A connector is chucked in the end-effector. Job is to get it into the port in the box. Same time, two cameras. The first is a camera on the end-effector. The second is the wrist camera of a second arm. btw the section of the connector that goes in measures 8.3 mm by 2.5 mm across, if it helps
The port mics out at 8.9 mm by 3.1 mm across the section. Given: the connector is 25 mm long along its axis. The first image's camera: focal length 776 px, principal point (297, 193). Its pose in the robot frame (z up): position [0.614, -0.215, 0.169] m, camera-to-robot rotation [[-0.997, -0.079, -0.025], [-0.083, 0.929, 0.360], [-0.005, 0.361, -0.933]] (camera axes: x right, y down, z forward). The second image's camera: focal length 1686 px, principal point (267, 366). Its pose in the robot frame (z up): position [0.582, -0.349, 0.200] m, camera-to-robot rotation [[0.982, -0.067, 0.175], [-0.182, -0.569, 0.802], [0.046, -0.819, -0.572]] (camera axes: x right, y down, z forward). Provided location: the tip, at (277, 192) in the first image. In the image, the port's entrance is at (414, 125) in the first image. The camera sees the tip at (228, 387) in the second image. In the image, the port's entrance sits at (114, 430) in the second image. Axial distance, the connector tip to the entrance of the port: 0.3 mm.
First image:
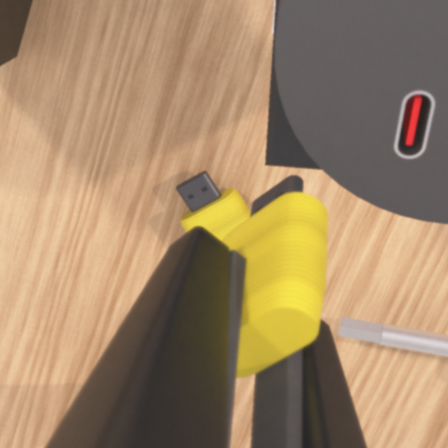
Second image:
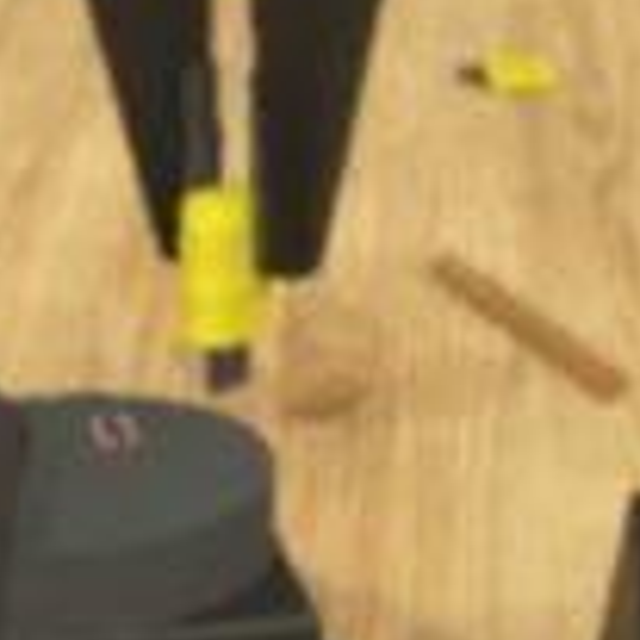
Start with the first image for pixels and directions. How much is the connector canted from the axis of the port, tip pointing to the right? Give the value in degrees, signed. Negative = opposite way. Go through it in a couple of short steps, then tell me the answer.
Tip at (277, 192)
20 mm back along its center line: (264, 309)
If it were straight, that would be at (268, 306)
The difference has a component of 4.5 px to the left
At about 9.2 px/mm, that's 4.5 / 9.2 = 0.5 mm
Its rear end leans asin(0.5 / 20) = 1° that way, so its tip points to the right
=> 1
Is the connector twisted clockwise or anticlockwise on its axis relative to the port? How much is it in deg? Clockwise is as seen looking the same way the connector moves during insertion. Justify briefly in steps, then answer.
Across its tip, its midline runs from (270, 187) to (284, 198)
Matched to the port, that would run from (267, 192) to (287, 193)
So it's rolled about 43° clockwise
=> 43° clockwise
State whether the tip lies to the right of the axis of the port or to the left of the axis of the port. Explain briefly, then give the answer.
Tip at (277, 192), port at (414, 125)
Gap along the axis ≈ 0.3 mm
Pushed straight in, it lands at (277, 191)
Its miss has a component of 138.3 px to the left
Scale that way ≈ 8.06 px/mm
Offset = 138.3 / 8.06 = 17.2 mm
=> Left
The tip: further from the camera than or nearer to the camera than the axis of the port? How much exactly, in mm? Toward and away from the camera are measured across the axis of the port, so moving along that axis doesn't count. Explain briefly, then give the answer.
The first image: tip at (277, 192), port at (414, 125)
The second image: tip at (228, 387), port at (114, 430)
Let g be the gap along the axis, d the offset away from the first image's camera, and s the offset to the right in the first image
s ≈ -17.1 mm
In the first image it looks 5.5 mm out along the axis: 0.55 g + 0.82 d + 0.14 s = 5.5
In the second image it looks 4.8 mm out along the axis: 0.94 g + 0.34 d - 0.08 s = 4.8
Solving: g = 0.2 mm, d = 9.5 mm
=> 9.5 mm further
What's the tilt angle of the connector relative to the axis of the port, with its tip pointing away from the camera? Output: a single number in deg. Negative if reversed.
-1
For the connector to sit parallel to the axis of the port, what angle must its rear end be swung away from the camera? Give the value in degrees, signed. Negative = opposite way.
-1
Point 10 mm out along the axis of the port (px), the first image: (422, 175)
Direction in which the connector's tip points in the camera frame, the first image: [0.05, -0.63, 0.78]
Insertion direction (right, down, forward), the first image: [0.03, -0.61, 0.79]
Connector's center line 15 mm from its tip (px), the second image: (228, 271)
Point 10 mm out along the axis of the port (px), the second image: (110, 349)
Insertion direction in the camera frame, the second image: [0.01, 0.95, 0.32]
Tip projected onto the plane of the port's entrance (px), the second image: (228, 389)
